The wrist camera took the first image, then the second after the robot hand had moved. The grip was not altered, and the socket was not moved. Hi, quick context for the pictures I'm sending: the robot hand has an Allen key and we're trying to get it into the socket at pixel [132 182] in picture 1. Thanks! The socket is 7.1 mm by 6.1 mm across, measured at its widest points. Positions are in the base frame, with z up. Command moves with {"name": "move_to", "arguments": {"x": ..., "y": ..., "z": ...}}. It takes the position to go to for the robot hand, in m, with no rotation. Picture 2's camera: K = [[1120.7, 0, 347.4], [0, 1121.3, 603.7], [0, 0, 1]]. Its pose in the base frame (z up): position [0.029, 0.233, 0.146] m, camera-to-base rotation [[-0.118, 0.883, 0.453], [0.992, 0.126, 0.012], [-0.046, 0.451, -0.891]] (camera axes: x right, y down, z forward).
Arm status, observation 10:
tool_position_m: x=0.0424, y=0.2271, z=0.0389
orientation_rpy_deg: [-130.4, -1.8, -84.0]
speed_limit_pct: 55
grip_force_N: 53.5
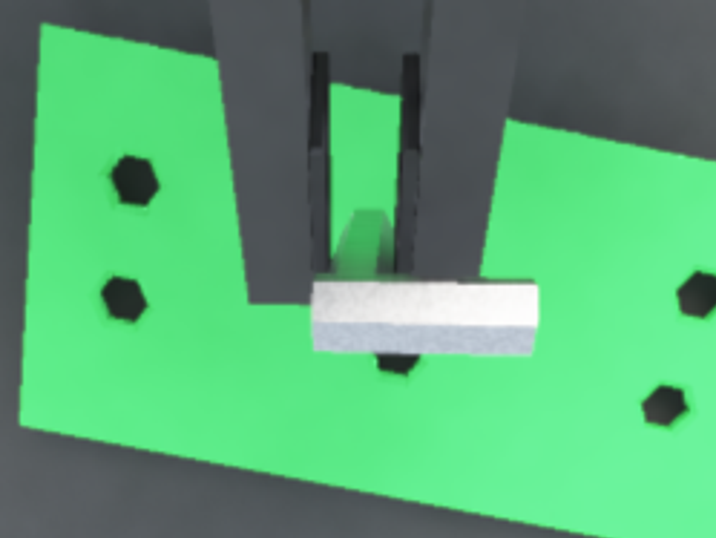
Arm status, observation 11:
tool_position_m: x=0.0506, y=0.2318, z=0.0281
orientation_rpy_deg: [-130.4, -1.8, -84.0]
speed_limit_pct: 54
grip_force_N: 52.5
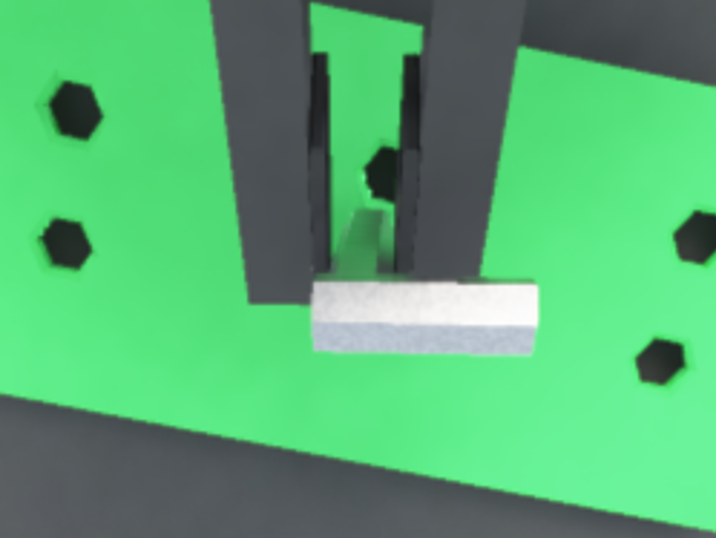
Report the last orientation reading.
[-130.4, -1.8, -84.0]

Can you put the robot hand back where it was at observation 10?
{"name": "move_to", "arguments": {"x": 0.0424, "y": 0.2271, "z": 0.0389}}

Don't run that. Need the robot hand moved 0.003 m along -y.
{"name": "move_to", "arguments": {"x": 0.0506, "y": 0.2288, "z": 0.0281}}
